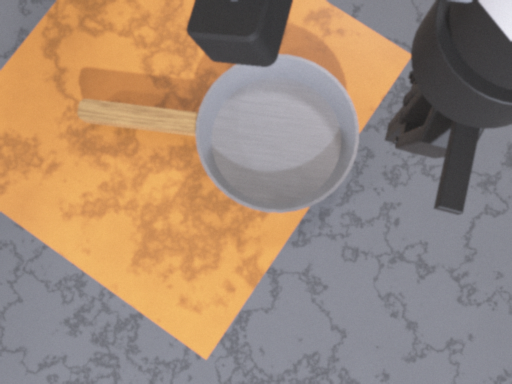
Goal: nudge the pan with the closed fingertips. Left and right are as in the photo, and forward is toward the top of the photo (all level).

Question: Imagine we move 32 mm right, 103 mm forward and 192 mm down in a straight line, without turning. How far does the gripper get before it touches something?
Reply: All the way
